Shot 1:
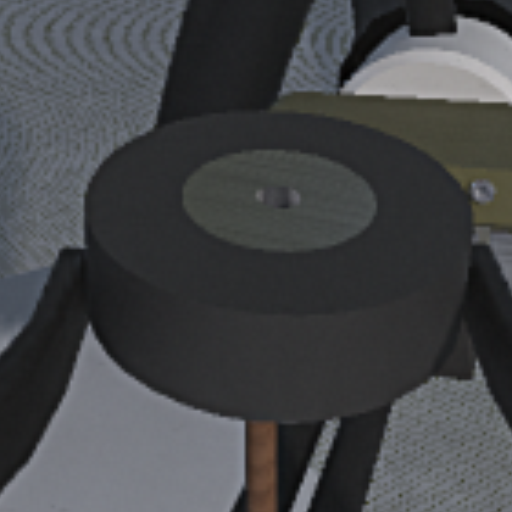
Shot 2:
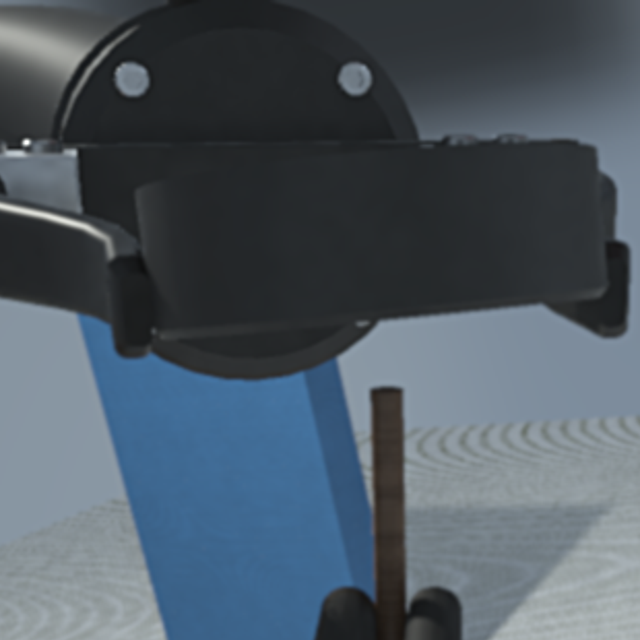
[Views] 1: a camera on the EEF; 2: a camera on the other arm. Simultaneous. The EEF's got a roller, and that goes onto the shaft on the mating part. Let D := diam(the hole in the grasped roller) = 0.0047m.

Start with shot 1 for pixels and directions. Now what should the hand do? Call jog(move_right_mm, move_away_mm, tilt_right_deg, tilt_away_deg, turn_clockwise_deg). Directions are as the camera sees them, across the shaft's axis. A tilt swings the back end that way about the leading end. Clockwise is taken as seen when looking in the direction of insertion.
jog(-1.6, -7.3, -3, 9, 0)
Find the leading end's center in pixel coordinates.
[273, 297]
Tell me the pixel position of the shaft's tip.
[259, 399]
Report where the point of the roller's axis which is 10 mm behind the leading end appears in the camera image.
[277, 220]
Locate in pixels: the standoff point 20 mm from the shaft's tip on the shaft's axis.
[257, 225]
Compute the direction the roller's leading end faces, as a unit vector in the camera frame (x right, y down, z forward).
[-0.04, 0.93, 0.35]
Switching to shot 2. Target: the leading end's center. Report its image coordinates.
[383, 317]
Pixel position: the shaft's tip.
[386, 389]
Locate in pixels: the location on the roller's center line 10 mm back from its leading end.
[371, 206]
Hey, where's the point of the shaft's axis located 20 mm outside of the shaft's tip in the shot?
[382, 179]
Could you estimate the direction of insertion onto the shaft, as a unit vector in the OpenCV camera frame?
[0.00, 0.94, 0.34]
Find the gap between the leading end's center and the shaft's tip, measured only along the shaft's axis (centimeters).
0.8 cm
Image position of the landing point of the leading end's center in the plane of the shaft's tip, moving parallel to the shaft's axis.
[384, 405]
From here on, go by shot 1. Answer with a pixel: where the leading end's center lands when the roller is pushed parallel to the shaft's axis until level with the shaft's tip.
[274, 364]
